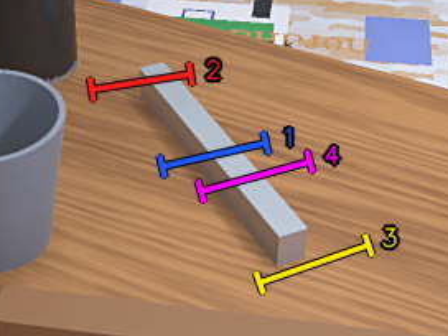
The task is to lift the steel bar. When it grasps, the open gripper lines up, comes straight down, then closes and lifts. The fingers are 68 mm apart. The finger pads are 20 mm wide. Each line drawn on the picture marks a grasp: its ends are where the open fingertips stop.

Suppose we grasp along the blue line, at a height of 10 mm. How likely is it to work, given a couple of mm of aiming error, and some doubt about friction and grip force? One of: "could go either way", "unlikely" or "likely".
likely
